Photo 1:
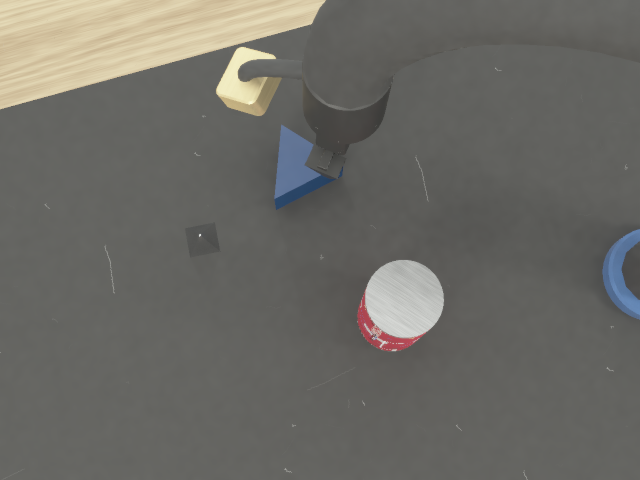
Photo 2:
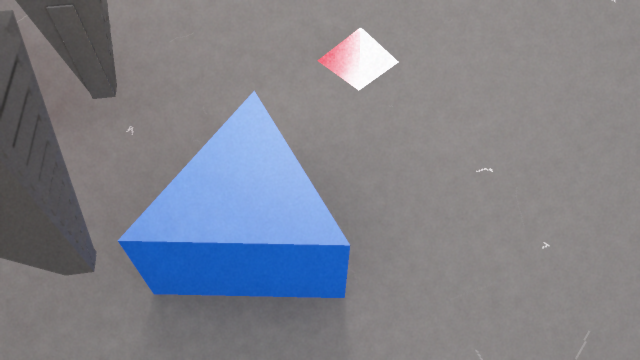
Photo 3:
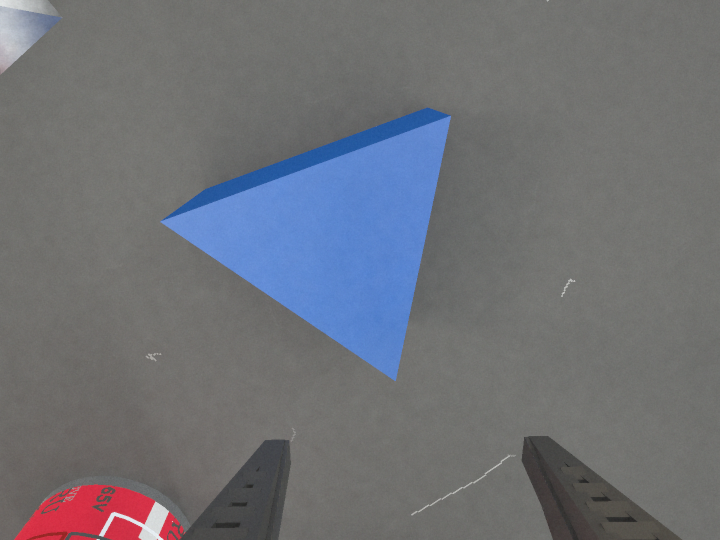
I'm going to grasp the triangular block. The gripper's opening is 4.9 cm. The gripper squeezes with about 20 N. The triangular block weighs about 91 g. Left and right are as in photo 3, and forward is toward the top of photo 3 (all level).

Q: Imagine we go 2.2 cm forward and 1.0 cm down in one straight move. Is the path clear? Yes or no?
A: Yes
